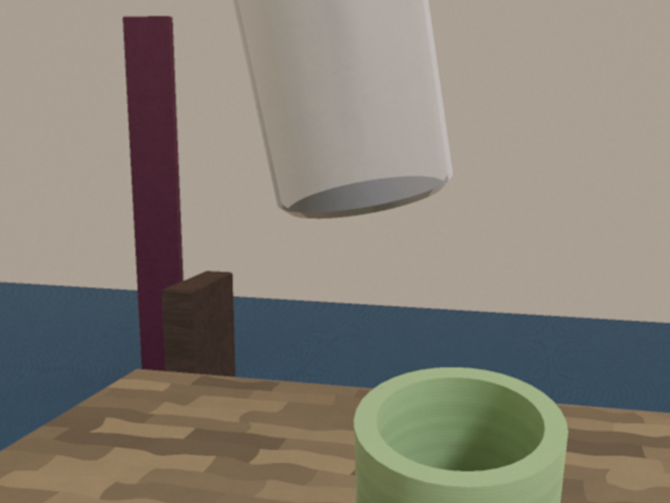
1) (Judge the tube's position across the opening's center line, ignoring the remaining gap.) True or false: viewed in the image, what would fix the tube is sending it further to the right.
True

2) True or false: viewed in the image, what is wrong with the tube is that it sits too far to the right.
False

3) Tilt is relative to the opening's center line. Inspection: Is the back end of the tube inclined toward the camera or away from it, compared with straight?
The back end is inclined 4° away from the camera.

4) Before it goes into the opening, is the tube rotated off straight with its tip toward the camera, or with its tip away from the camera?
It's rotated with its tip toward the camera.

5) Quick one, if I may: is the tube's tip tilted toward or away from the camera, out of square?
Toward

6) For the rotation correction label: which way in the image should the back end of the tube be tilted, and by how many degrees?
Right, 10°

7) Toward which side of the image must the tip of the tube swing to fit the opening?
Left

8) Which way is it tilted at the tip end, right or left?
right

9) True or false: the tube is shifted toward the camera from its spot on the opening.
True
